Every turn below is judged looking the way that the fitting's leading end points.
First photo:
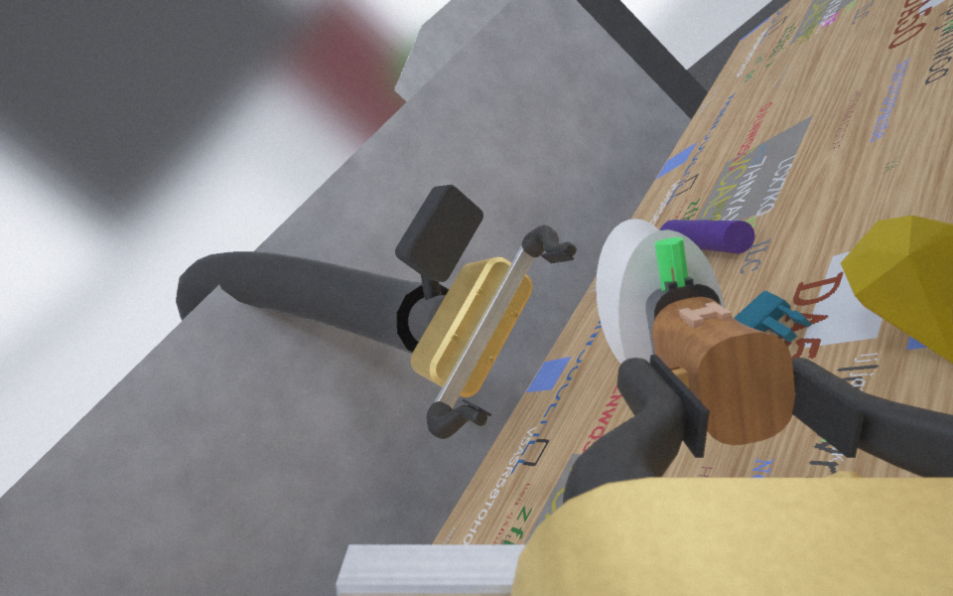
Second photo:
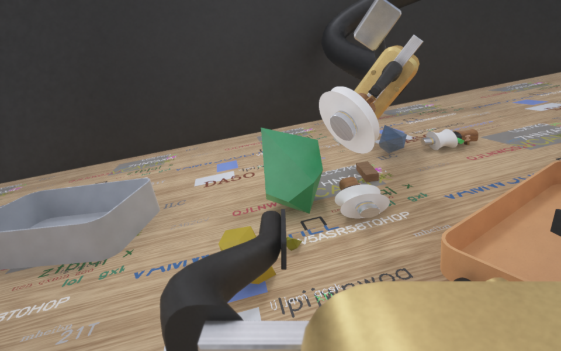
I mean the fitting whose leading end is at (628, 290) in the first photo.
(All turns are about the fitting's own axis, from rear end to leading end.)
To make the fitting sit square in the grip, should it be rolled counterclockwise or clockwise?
clockwise
